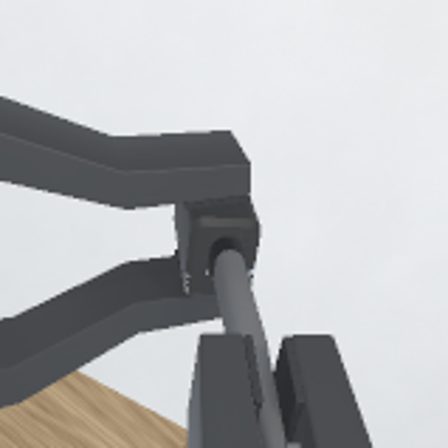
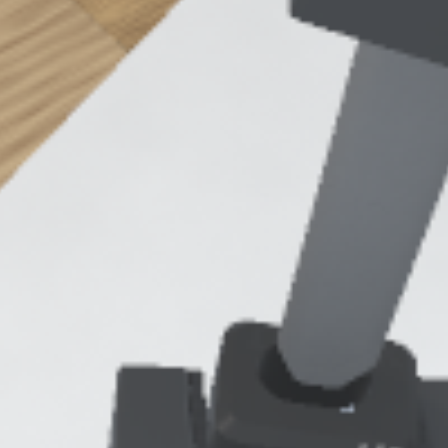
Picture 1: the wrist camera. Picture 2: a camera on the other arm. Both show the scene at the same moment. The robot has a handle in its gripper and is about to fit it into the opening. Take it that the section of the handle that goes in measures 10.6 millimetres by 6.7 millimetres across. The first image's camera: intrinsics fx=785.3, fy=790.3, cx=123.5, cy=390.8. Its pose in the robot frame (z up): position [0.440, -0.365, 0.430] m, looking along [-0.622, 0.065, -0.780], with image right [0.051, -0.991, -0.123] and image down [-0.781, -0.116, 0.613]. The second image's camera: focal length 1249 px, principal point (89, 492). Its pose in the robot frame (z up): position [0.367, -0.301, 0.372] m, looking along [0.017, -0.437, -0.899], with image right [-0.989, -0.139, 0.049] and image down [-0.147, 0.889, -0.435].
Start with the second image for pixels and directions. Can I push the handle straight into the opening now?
Yes. It's lined up and straight, so guide it straight in.
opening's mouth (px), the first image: (225, 259)
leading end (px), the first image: (226, 262)
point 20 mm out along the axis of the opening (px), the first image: (236, 302)
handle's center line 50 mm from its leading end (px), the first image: (258, 388)
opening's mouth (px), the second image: (314, 374)
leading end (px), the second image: (319, 371)
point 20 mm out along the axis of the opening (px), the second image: (358, 238)
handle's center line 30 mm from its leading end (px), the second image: (391, 149)
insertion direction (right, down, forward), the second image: [-0.06, 0.56, 0.83]
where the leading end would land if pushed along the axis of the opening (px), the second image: (318, 374)
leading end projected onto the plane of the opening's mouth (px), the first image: (225, 261)
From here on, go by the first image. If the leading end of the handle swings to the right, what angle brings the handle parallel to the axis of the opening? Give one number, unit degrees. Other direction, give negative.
0
